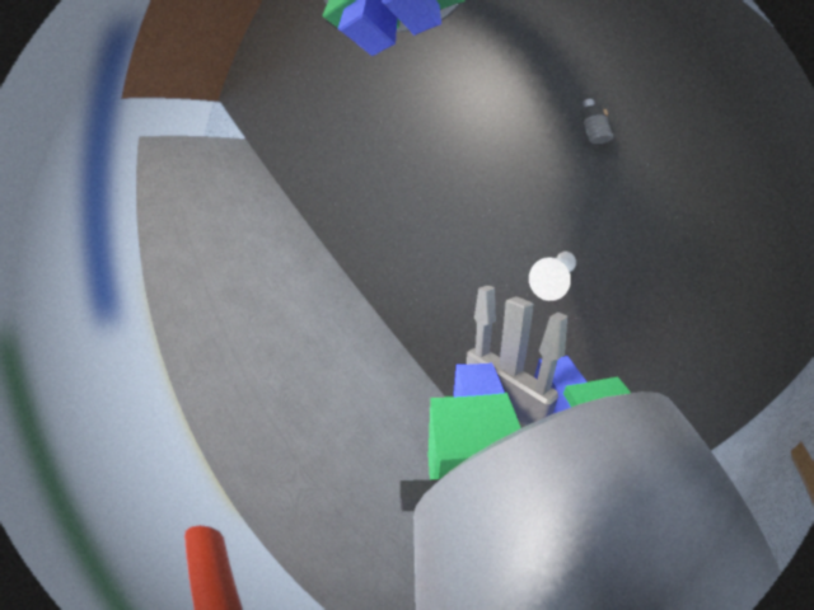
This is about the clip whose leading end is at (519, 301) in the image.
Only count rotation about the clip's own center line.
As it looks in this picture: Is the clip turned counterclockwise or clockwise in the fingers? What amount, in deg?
31 degrees counterclockwise

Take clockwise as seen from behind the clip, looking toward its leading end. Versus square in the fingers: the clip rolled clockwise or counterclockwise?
Clockwise

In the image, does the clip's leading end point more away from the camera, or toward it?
Toward
